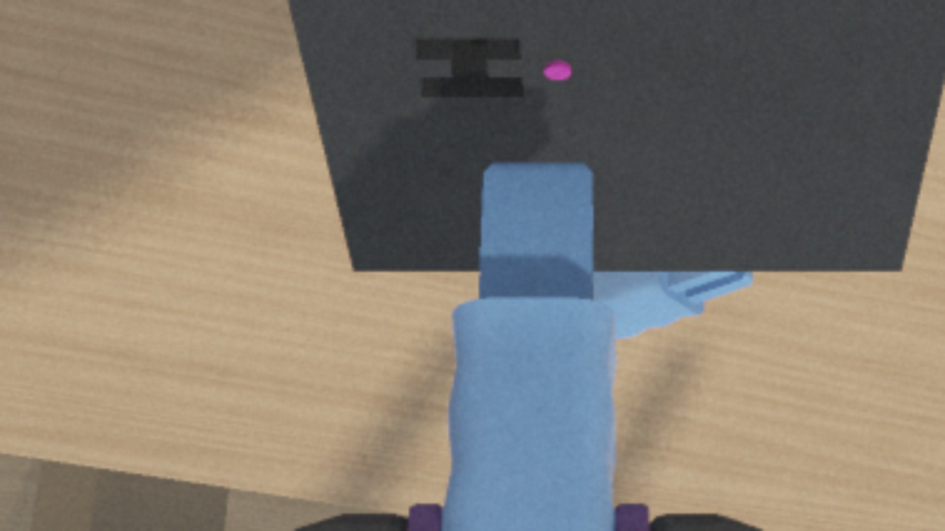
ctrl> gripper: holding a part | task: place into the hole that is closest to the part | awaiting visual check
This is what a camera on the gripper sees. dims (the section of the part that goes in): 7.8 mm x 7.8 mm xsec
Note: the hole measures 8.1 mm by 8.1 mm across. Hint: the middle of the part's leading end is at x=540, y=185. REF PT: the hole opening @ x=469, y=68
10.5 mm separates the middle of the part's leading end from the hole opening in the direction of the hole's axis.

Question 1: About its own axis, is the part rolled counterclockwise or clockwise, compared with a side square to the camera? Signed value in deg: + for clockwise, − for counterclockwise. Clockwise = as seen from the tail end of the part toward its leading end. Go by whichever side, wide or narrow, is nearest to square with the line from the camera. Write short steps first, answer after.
Across its leading end, its midline runs from x=494, y=185 to x=585, y=185
Square to the camera, that would run from x=494, y=184 to x=585, y=187
So it's rolled about 3° counterclockwise
So: -3
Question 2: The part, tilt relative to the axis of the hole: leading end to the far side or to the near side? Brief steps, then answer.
If it were straight, the part would be seen about 60° from end-on
It's seen about 61° from end-on
Its tail end leans 61 - 60 = 1° to the far side, so its leading end points to the near side
So: Near side
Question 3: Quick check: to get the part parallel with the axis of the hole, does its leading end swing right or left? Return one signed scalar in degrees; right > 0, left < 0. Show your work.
Leading end at x=540, y=185
20 mm back along its center line: x=533, y=439
If it were straight, that would be at x=533, y=435
The difference has a component of 0.8 px right
At about 14.48 px/mm, that's 0.8 / 14.48 = 0.1 mm
Its tail end leans asin(0.1 / 20) = 0° that way
So: 0
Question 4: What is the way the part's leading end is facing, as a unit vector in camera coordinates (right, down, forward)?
[0.00, -0.86, 0.52]
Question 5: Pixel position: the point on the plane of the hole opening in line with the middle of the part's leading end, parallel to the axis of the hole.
x=543, y=68
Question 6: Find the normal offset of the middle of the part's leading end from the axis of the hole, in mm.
5.7 mm
